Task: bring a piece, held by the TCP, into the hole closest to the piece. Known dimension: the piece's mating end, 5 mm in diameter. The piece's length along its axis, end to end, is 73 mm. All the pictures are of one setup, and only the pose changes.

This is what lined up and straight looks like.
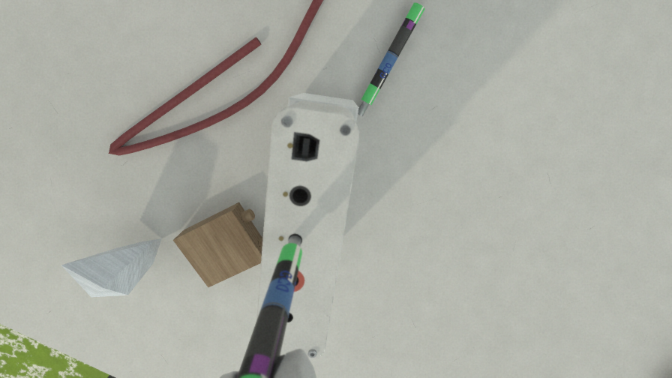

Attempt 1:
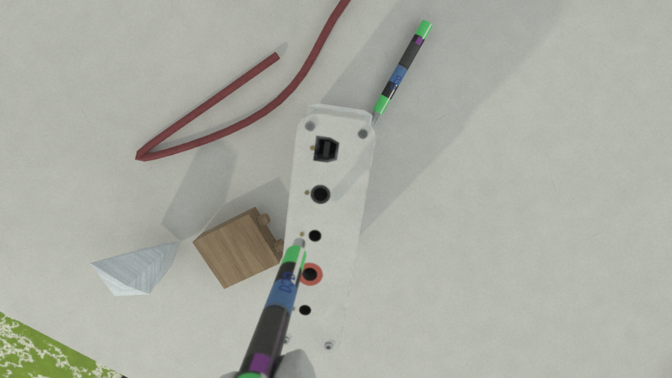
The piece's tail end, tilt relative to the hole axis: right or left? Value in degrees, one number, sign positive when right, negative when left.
-0.3
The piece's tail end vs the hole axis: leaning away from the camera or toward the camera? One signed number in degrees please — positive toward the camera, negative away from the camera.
-1.4
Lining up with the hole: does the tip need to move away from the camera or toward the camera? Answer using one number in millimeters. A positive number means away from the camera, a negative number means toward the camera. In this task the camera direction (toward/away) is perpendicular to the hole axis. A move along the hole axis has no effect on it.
0
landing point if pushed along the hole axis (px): (303, 232)
